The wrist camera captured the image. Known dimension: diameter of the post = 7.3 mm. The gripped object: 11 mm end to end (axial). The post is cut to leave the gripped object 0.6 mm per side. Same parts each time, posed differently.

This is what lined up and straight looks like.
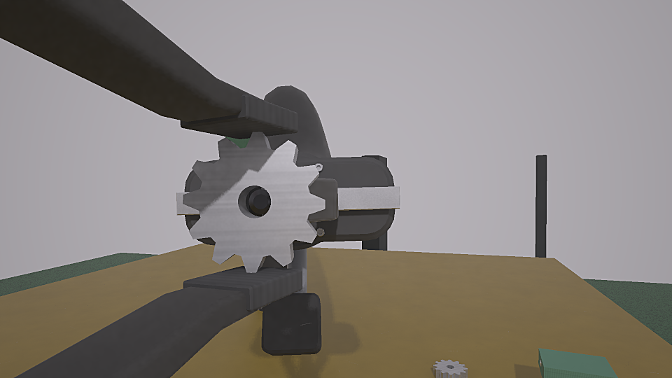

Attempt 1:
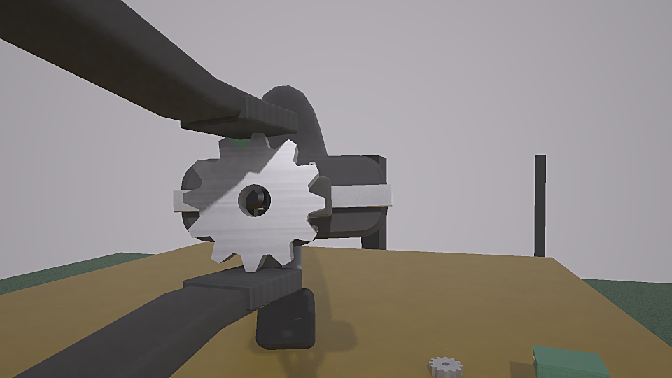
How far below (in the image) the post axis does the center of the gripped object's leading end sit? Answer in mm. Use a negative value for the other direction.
1.8
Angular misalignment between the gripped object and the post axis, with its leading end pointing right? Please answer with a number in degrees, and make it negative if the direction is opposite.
0
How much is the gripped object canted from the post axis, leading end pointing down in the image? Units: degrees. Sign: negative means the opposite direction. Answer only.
4
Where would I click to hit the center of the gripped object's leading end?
[260, 202]
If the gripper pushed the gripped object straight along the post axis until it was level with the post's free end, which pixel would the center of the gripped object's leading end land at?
[263, 202]

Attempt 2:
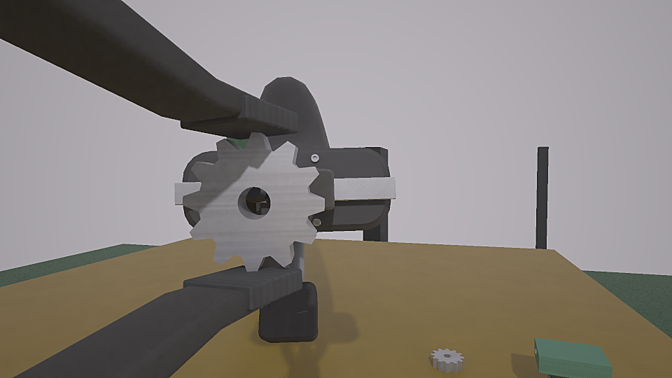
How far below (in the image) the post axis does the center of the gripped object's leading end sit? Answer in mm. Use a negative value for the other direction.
2.8
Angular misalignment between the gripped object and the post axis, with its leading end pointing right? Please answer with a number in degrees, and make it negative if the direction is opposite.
1
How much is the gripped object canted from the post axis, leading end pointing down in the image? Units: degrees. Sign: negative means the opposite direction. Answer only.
-3
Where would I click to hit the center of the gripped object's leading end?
[260, 200]
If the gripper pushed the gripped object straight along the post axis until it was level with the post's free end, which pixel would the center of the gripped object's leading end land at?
[262, 200]

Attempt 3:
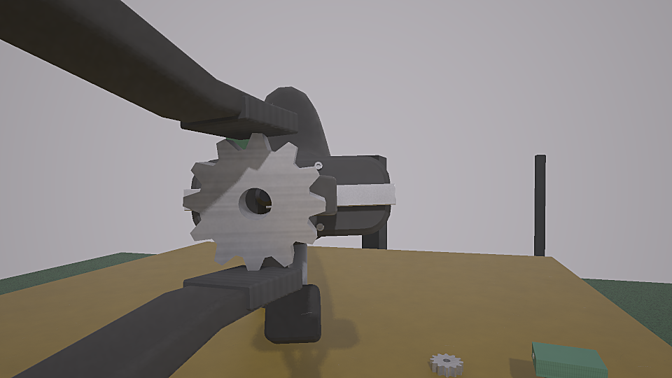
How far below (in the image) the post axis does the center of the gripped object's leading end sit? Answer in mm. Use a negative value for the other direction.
1.5
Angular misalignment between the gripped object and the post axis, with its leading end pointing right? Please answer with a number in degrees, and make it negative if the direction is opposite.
-1
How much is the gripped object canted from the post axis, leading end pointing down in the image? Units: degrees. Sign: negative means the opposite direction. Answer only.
-7
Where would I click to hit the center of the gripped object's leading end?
[260, 199]
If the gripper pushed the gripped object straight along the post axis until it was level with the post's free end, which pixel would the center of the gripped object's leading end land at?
[266, 199]

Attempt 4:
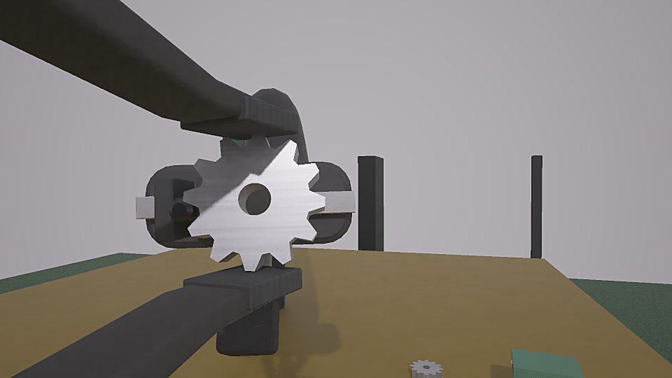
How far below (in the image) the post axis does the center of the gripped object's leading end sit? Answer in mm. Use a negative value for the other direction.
-1.7
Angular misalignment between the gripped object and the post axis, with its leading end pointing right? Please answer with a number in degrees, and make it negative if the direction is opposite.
0
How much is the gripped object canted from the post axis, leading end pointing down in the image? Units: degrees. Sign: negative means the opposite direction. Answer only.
8
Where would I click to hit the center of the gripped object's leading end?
[260, 204]
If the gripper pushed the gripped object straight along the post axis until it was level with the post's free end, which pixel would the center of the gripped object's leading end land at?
[263, 204]

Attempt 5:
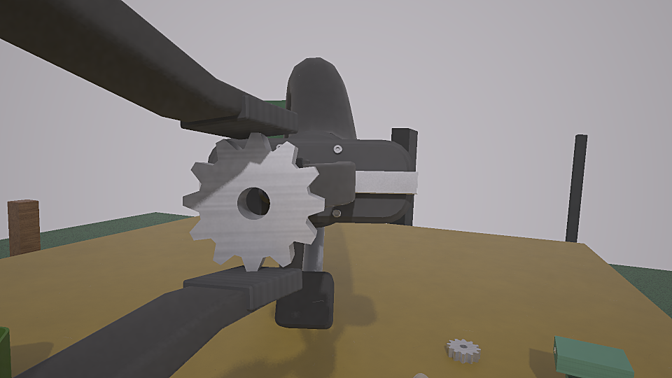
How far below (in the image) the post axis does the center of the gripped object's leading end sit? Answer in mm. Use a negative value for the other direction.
2.2
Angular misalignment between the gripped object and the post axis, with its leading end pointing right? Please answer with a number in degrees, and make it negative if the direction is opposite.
-2
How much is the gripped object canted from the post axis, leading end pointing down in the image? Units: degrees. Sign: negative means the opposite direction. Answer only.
0
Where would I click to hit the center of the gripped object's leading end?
[260, 200]
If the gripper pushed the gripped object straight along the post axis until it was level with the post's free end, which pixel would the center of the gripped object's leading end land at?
[263, 199]

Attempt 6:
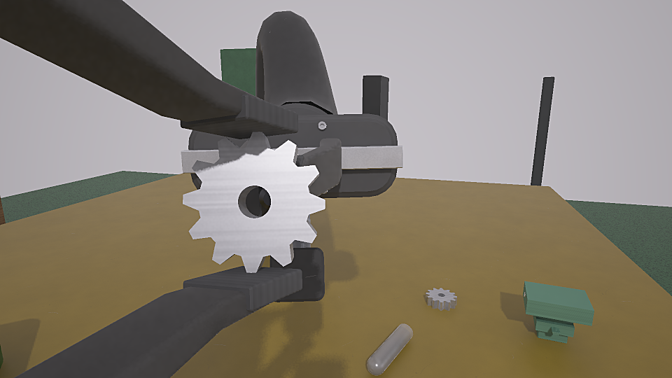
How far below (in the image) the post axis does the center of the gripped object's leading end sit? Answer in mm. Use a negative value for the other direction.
0.0
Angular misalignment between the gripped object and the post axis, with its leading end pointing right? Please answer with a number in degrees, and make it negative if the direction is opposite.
0
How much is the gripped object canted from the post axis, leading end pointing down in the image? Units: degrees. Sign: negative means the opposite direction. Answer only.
12
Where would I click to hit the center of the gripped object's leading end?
[260, 201]
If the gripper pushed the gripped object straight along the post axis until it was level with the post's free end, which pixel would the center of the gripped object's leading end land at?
[262, 198]

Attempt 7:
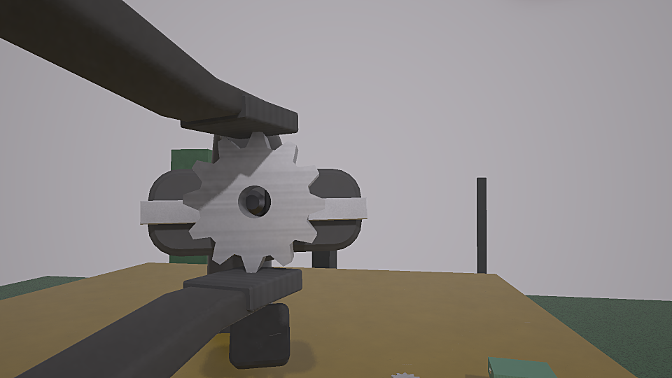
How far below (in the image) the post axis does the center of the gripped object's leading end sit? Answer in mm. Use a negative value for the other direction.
-0.1
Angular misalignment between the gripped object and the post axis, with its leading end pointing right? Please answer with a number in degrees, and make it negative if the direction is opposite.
7
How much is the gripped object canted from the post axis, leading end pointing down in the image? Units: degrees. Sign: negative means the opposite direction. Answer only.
-3
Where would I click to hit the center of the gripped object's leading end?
[260, 201]
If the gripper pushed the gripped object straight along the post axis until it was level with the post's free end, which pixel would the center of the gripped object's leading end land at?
[260, 202]
